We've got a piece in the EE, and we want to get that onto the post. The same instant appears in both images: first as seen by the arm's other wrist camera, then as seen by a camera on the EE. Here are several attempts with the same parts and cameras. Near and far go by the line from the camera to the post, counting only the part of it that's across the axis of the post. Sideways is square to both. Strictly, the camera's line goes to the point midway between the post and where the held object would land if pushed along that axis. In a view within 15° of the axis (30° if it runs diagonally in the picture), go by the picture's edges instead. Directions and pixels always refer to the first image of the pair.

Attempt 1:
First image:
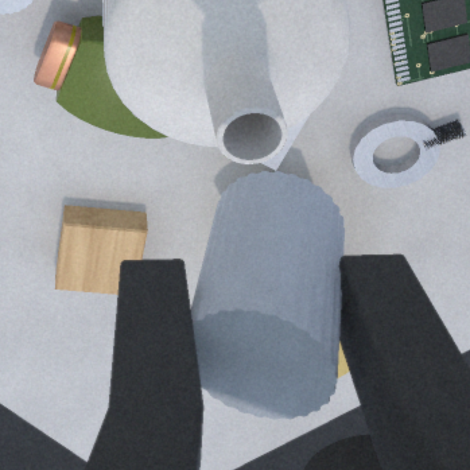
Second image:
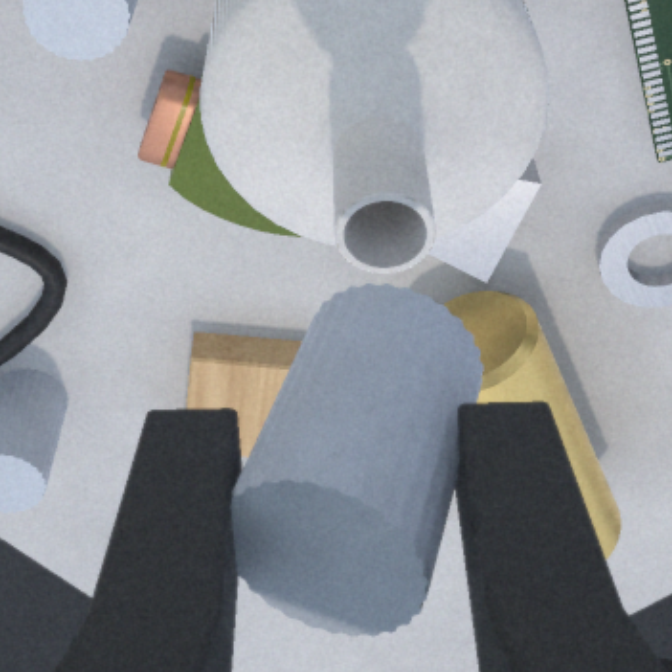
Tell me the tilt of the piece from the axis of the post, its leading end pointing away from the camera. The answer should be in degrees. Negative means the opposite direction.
6
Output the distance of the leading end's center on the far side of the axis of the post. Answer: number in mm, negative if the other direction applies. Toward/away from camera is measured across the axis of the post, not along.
-2.1
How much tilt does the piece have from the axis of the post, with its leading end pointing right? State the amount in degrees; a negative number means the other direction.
17
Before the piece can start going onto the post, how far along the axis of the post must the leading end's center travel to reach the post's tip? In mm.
22.7 mm

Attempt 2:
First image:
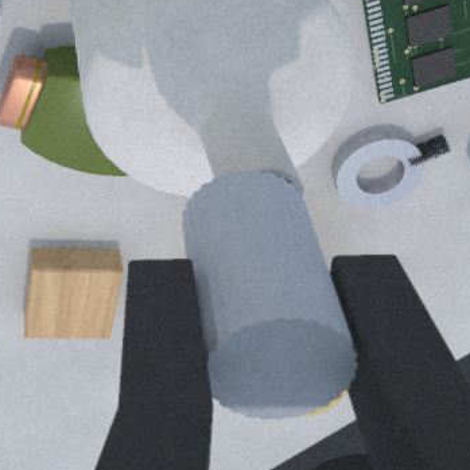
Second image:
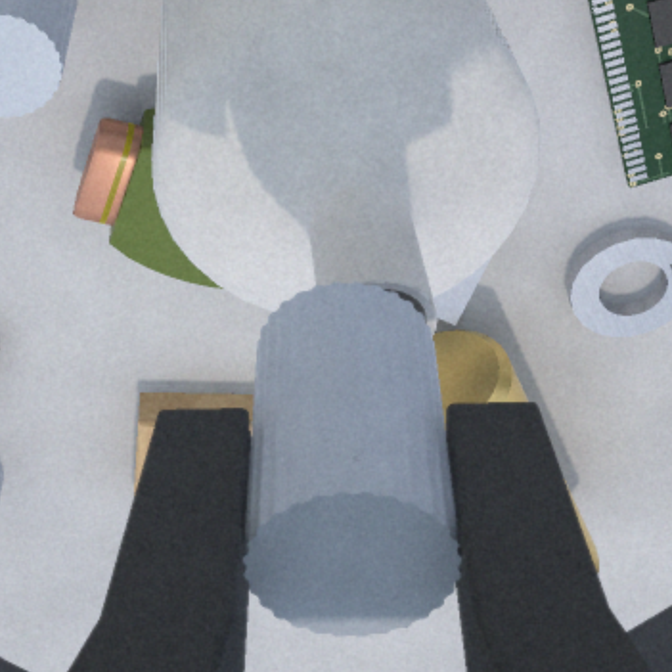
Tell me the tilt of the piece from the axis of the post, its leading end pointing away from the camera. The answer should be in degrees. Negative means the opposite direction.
2
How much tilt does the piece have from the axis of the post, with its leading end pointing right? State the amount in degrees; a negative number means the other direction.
5
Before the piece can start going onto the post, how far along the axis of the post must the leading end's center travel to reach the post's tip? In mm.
3.2 mm

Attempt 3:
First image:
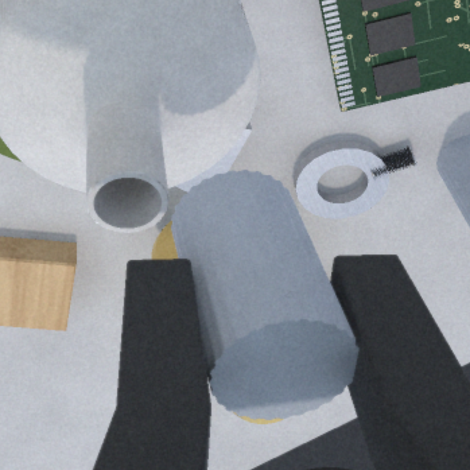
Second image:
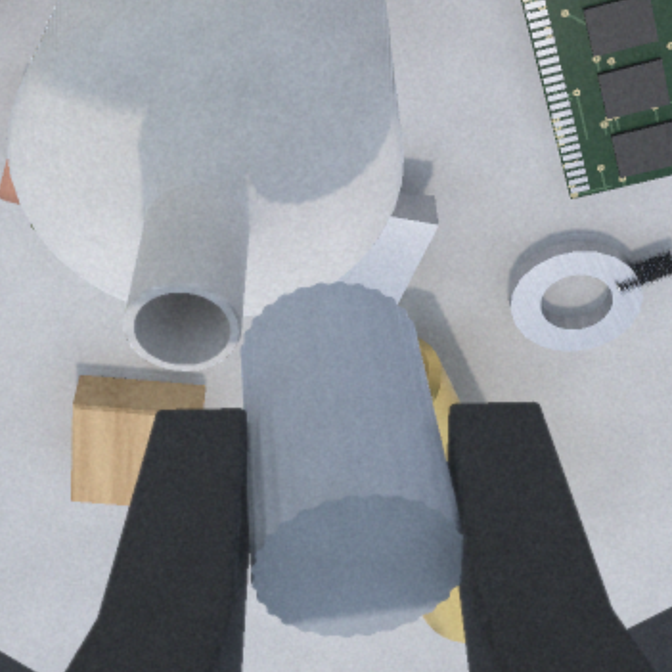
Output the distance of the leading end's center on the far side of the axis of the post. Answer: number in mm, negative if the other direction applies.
3.3
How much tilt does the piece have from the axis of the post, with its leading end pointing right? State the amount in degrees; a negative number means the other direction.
-5
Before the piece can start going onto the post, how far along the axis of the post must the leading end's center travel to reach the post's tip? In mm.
2.1 mm

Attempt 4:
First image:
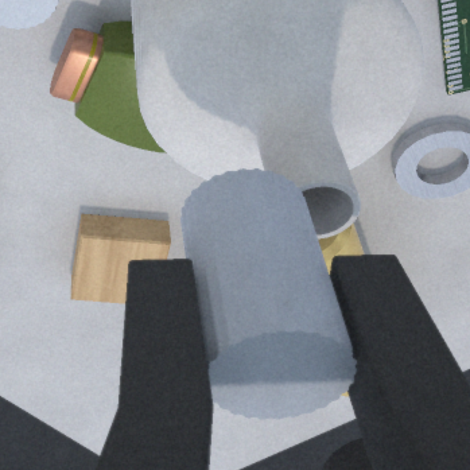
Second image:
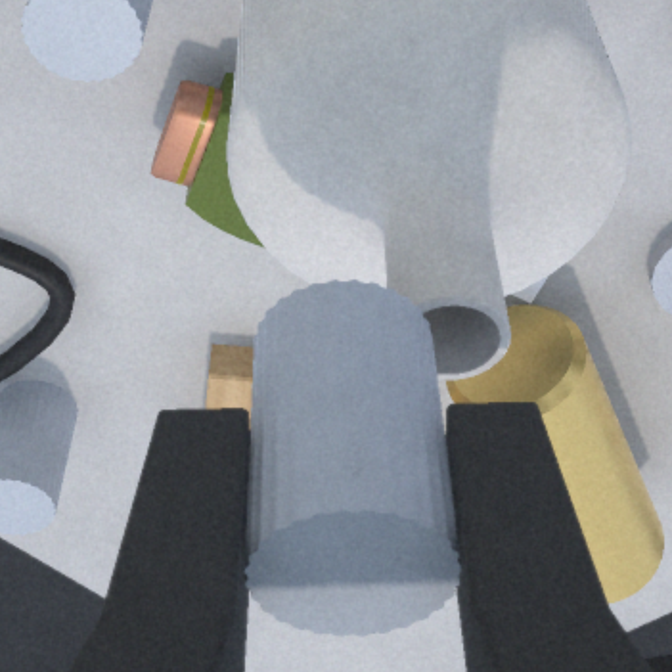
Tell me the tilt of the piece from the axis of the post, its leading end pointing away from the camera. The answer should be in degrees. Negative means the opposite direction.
-1
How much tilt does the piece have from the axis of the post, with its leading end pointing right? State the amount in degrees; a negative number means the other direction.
-1
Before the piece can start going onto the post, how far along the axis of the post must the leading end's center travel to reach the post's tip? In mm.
0.3 mm

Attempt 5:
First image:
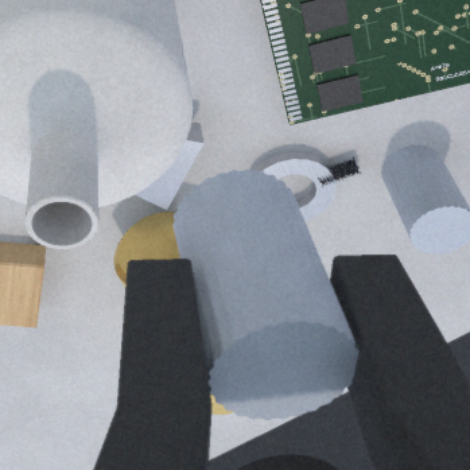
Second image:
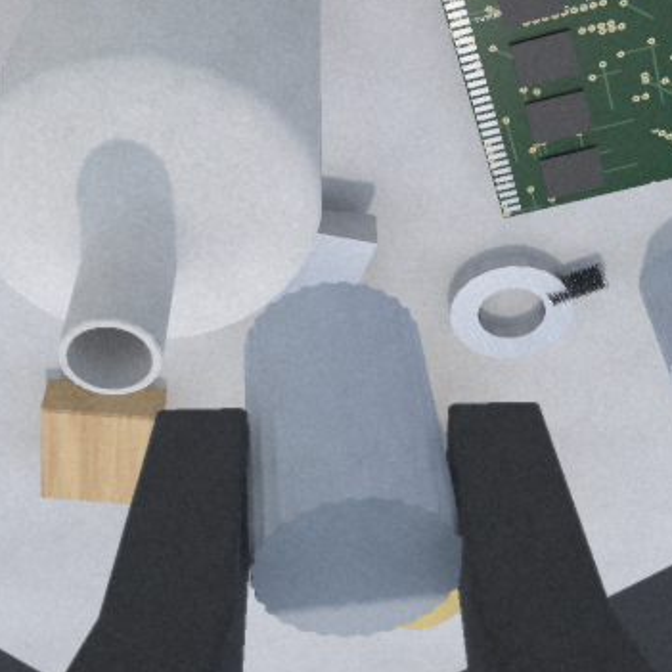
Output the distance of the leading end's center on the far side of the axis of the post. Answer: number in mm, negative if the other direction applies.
-10.9
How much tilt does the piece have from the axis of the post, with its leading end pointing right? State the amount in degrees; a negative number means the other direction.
-4
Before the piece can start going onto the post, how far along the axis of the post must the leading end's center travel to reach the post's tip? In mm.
11.6 mm
